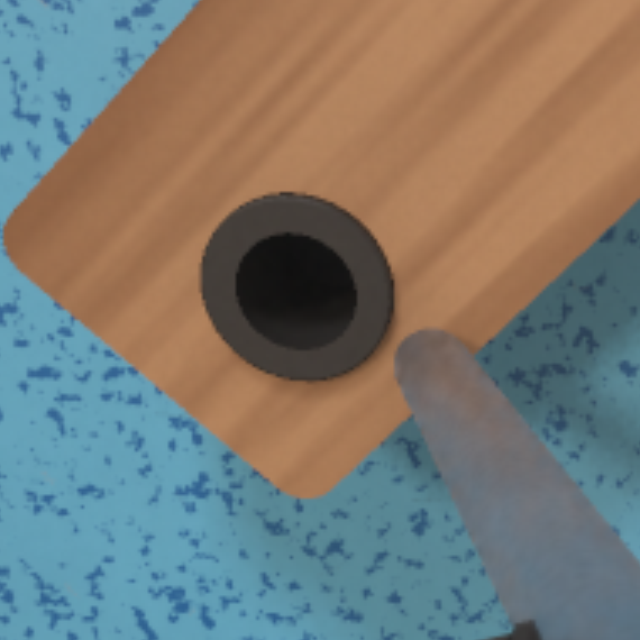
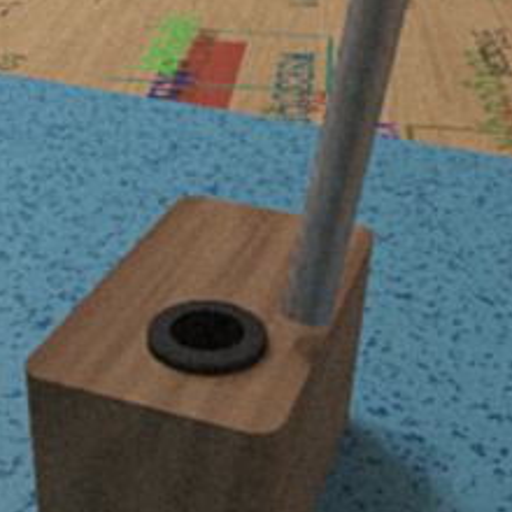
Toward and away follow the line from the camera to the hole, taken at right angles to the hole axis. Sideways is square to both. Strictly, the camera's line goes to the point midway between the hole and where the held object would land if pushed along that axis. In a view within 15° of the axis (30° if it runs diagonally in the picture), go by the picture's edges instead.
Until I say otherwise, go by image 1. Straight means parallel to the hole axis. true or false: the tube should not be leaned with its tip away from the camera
true
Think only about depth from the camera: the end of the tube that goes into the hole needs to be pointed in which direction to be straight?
Toward the camera
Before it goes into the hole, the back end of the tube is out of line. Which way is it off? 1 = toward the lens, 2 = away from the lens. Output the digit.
1
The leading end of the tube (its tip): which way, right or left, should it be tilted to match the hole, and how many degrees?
Right, 7.7°
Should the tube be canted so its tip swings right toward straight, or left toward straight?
Right
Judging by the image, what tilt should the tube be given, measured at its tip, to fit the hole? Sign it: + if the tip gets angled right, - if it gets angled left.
7.7°
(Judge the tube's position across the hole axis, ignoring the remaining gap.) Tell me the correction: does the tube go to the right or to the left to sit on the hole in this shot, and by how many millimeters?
To the left, 16.8 millimeters
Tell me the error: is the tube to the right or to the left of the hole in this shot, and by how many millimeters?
To the right, 16.8 millimeters
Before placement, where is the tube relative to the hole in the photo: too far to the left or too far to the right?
It's too far to the right.
